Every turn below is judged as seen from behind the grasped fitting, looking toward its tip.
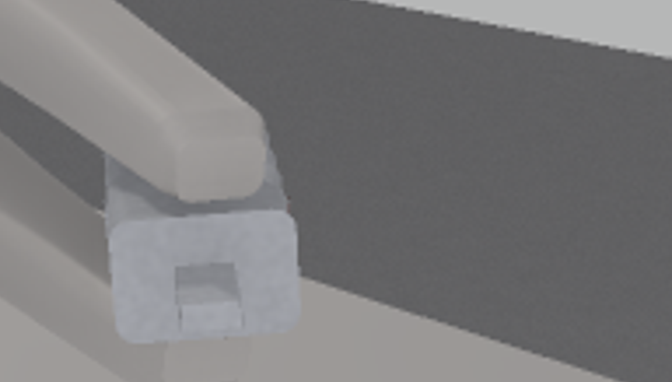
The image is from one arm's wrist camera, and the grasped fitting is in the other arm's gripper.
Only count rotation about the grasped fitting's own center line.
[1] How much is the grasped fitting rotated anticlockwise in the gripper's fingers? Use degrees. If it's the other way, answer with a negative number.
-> -7
